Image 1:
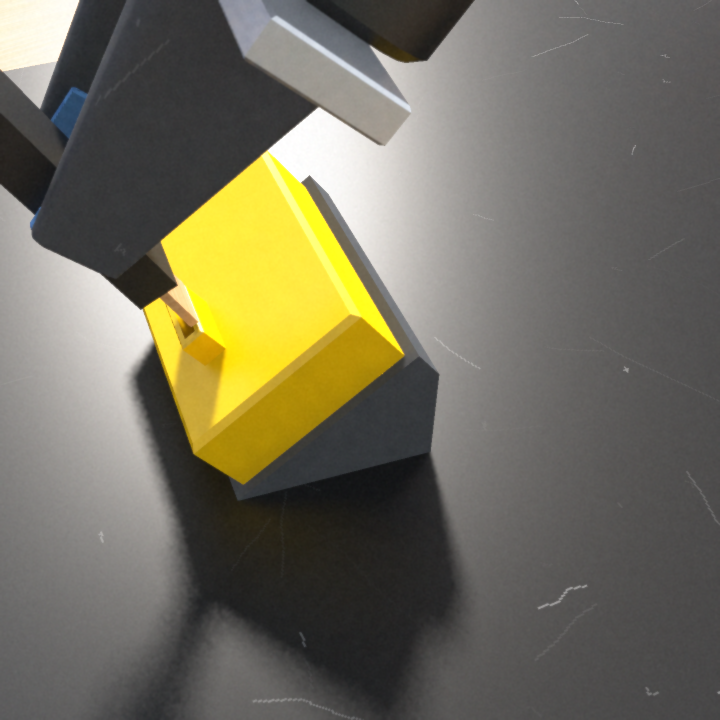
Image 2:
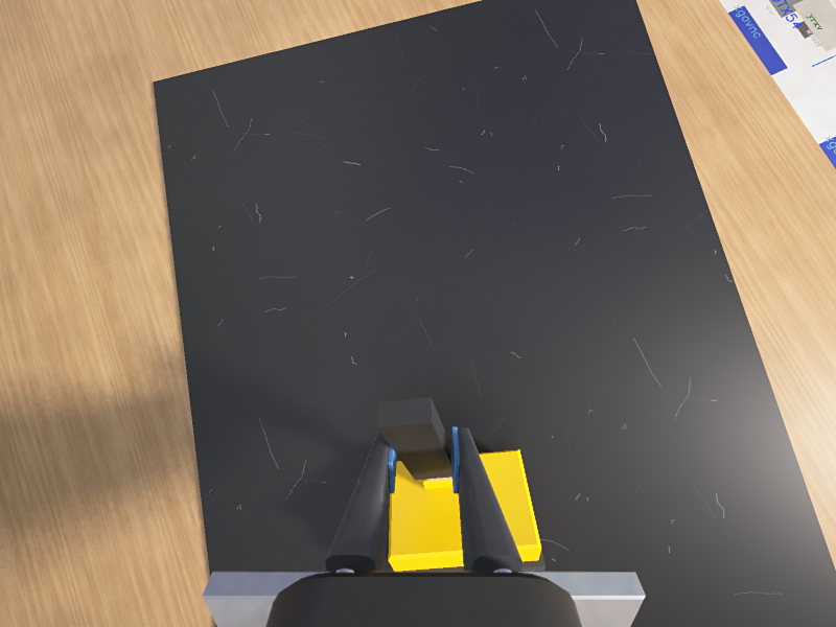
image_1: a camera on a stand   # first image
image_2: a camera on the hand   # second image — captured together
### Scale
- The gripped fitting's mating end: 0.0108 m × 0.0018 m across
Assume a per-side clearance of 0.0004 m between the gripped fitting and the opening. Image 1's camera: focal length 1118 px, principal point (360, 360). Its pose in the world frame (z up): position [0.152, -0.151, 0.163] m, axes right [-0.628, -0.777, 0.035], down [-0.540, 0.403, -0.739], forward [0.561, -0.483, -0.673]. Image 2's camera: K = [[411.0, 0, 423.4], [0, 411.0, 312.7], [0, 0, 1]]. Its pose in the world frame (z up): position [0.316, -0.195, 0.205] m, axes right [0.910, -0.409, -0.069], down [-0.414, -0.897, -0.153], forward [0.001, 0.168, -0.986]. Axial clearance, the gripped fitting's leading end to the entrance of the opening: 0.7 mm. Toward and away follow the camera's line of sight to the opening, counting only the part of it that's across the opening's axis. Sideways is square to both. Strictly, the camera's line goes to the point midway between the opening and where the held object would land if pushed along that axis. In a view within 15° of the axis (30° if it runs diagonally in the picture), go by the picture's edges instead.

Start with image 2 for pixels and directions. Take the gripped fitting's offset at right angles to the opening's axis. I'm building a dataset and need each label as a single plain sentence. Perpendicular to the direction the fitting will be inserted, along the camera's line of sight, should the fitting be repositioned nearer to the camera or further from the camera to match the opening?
It should be repositioned further from the camera.

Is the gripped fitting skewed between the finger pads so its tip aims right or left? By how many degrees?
Right, 12°

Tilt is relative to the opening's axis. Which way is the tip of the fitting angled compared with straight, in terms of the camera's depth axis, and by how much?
Away from the camera, 6°

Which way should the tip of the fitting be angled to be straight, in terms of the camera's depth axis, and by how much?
Toward the camera, 6°

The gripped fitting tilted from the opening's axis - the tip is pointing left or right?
Right

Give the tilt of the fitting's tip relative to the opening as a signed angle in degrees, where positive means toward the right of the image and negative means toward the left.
+6°

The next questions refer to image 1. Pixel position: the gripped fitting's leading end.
(187, 305)

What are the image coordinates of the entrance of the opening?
(182, 315)

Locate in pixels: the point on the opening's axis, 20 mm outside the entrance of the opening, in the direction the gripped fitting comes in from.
(107, 260)

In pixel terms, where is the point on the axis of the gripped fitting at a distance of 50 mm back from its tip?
(14, 139)

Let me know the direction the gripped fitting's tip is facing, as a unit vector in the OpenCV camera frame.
[0.41, 0.47, 0.78]

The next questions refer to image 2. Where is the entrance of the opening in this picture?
(440, 474)

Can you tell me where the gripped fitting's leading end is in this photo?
(441, 478)

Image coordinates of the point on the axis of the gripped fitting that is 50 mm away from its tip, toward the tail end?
(414, 430)

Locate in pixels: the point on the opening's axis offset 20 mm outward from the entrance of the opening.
(435, 450)

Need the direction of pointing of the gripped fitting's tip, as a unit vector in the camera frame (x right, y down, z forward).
[0.20, 0.61, 0.76]

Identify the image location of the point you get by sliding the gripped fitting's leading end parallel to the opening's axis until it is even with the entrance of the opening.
(441, 479)

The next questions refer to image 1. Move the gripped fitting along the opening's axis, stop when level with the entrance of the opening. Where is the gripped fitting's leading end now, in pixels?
(190, 307)
